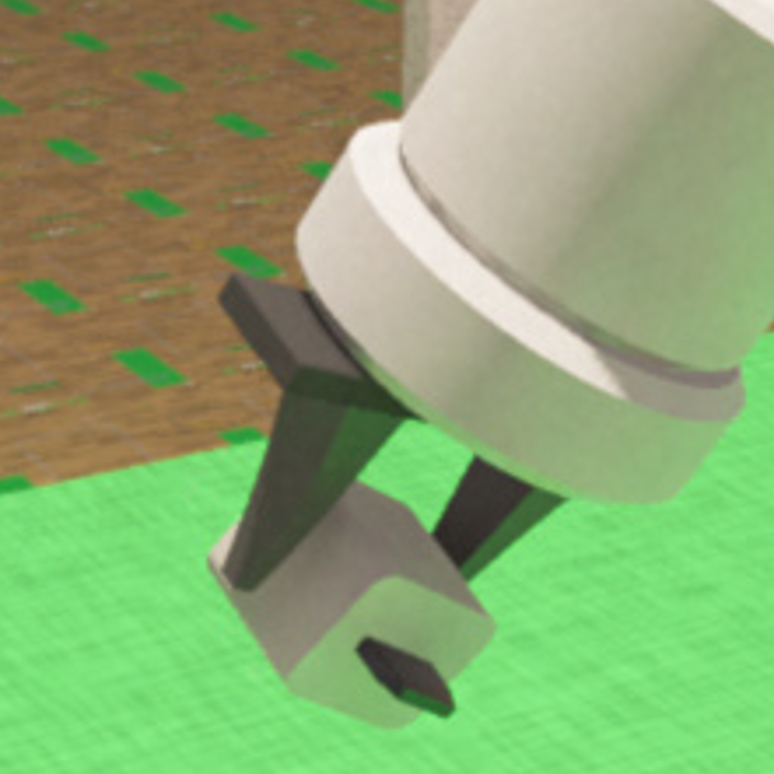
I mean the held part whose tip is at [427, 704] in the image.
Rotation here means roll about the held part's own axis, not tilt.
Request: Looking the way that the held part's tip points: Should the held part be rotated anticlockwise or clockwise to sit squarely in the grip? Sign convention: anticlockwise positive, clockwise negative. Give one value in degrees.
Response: -12

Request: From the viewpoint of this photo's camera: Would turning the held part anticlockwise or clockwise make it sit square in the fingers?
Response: Anticlockwise
